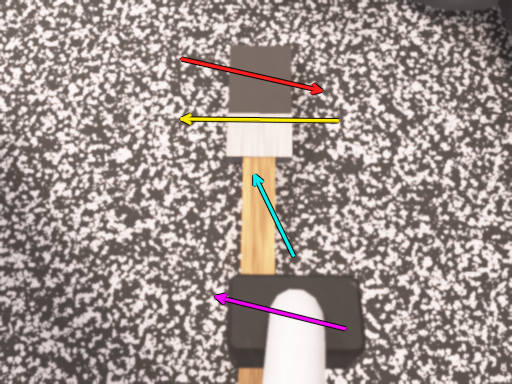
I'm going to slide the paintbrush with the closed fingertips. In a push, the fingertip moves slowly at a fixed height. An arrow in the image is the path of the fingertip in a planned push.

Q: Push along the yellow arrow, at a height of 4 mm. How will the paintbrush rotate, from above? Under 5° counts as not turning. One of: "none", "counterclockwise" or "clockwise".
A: counterclockwise
